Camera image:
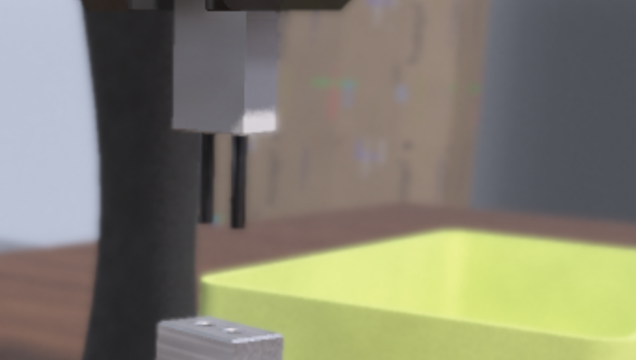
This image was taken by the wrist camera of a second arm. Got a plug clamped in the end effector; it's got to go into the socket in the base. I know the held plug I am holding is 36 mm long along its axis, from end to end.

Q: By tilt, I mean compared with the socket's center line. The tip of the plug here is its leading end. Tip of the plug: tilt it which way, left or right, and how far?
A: 2.0° to the left
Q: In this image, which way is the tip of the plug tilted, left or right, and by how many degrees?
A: Right, 2.0 degrees
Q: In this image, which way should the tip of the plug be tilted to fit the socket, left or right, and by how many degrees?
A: Left, 2.0 degrees
